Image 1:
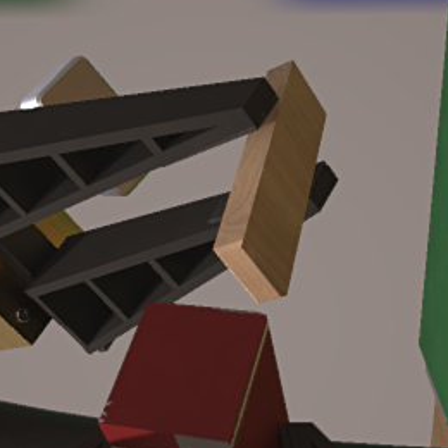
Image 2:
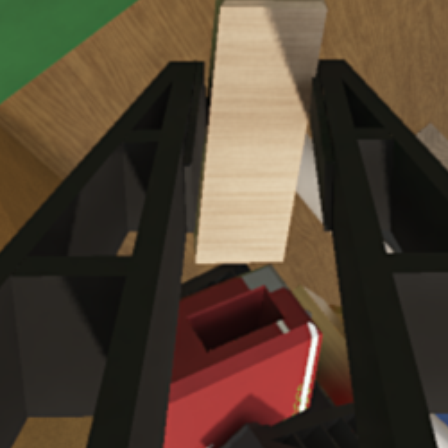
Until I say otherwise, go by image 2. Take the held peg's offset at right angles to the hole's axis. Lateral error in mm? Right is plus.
-1.5 mm

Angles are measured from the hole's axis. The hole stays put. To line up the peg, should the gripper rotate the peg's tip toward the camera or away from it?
Rotate the tip 3.6° toward the camera.

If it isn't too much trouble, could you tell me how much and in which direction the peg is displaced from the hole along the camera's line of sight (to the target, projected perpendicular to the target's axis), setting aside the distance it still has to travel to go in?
1.4 mm toward the camera

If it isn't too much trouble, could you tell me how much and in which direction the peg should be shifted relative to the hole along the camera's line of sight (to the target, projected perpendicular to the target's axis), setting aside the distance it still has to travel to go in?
1.4 mm away from the camera

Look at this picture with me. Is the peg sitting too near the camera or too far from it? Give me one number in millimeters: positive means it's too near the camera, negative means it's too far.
+1.4 mm

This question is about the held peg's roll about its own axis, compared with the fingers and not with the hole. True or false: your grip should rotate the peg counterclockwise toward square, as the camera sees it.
False

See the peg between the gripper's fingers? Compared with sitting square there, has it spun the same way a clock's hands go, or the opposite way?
It has spun the opposite way to a clock's hands, by 6.3°.

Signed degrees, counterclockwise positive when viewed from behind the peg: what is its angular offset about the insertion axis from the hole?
-23.6

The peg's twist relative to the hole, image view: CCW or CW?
CW

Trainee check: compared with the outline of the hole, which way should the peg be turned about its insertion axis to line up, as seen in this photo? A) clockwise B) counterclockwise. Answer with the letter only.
B
